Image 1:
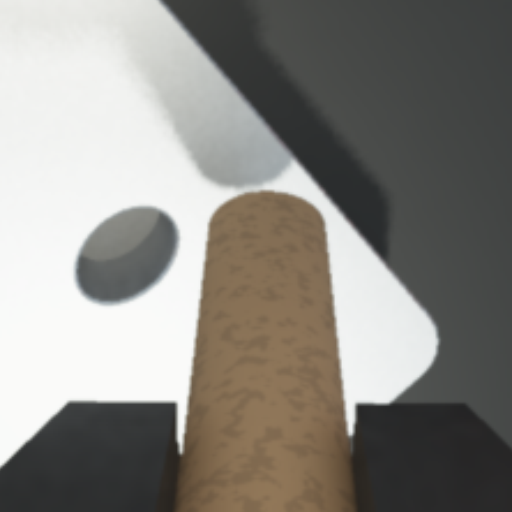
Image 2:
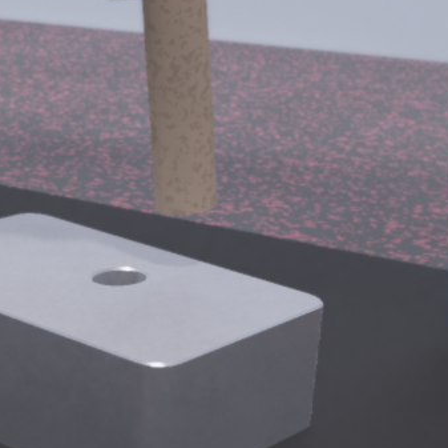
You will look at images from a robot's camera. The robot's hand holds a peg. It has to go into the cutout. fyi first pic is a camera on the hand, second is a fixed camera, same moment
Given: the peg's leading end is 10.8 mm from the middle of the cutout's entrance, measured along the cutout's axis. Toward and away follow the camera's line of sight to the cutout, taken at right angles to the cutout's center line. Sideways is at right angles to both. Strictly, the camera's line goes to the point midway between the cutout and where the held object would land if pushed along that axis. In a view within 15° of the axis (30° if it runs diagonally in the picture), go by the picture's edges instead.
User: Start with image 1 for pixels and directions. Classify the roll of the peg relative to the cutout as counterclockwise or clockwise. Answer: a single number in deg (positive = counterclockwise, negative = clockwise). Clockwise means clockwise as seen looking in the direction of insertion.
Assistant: -39.5
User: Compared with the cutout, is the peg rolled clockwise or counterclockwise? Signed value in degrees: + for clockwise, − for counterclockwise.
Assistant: +39.5
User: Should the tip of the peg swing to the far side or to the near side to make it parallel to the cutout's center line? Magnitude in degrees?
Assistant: 3.3° to the far side
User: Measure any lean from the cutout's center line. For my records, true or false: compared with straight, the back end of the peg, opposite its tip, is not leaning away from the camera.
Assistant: False
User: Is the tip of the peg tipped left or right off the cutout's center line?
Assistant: Right
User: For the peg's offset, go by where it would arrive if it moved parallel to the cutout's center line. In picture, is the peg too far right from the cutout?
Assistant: Yes
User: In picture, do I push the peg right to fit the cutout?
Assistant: No
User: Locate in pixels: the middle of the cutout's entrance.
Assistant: (126, 256)
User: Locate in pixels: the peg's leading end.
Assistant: (266, 229)
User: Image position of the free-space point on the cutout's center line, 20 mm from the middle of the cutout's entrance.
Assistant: (144, 320)
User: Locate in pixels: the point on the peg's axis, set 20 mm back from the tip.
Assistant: (266, 333)
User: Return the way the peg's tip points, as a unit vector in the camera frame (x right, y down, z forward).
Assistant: [0.03, -0.39, 0.92]
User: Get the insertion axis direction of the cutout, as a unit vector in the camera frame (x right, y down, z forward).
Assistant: [-0.15, -0.25, 0.96]
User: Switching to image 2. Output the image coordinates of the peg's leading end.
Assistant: (186, 205)
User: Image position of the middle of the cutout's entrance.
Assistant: (119, 276)
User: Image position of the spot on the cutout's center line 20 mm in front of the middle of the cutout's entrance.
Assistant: (128, 156)
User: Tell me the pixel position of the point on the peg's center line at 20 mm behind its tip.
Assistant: (179, 92)
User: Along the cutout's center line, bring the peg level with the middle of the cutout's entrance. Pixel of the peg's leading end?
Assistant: (181, 268)
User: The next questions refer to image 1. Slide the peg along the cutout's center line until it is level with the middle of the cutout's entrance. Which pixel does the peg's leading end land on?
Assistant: (246, 202)
